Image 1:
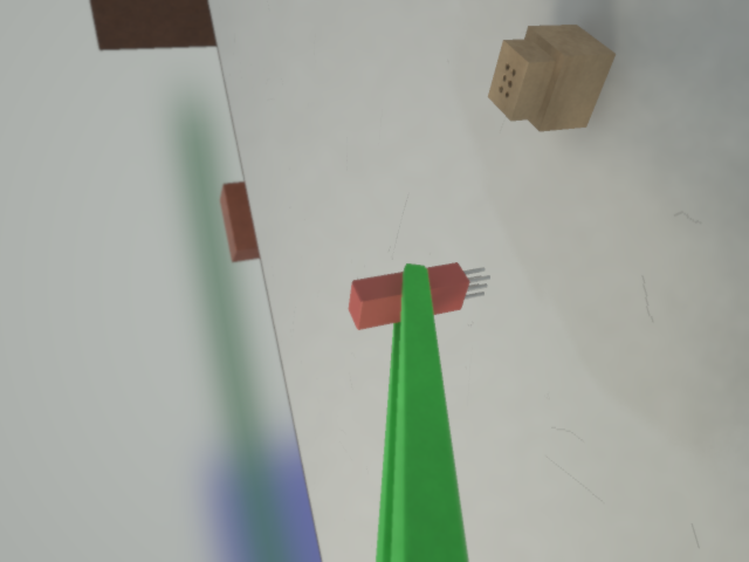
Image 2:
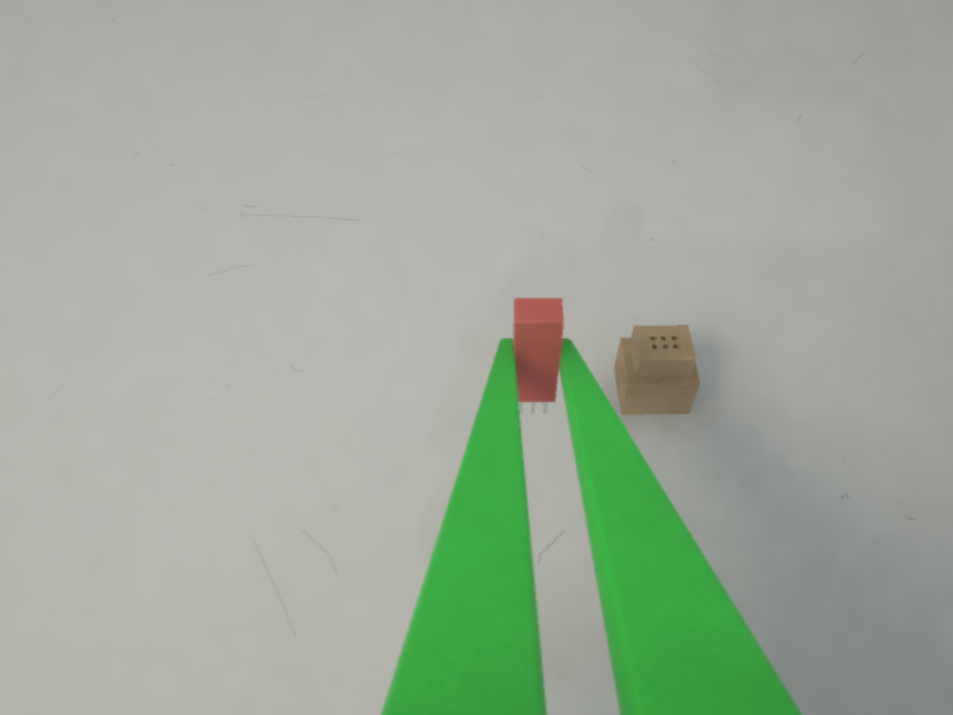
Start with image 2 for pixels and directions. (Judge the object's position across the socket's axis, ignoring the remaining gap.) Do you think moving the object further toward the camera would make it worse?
Yes

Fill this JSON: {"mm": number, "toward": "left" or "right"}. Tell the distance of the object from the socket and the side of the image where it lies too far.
{"mm": 25.7, "toward": "left"}

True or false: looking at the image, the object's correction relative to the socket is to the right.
True

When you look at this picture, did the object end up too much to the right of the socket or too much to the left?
left
